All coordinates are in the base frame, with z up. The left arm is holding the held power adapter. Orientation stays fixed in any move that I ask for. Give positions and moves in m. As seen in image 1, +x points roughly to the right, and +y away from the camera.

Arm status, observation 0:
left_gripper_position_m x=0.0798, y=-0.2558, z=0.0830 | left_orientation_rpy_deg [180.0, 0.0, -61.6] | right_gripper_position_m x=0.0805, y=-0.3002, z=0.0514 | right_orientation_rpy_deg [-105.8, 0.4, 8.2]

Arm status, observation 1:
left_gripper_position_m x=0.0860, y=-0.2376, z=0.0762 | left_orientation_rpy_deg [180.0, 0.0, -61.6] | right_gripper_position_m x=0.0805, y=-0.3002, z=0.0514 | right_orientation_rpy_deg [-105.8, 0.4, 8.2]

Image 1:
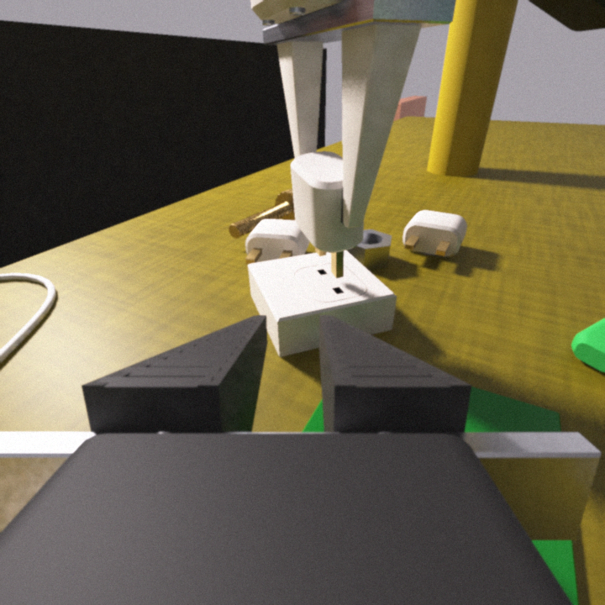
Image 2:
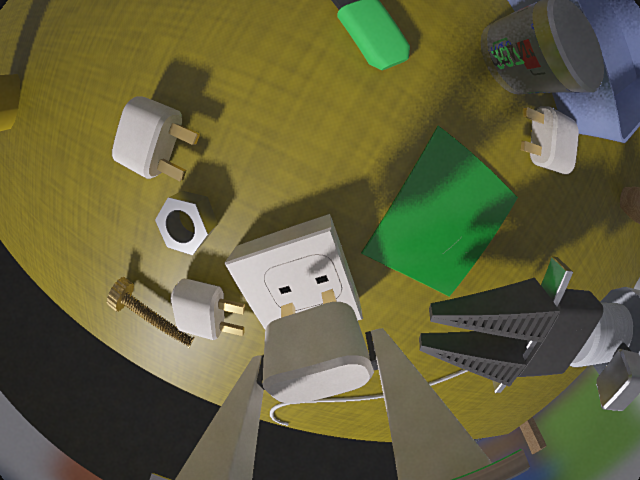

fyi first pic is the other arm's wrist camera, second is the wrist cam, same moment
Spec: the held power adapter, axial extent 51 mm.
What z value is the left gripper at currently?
0.0762 m
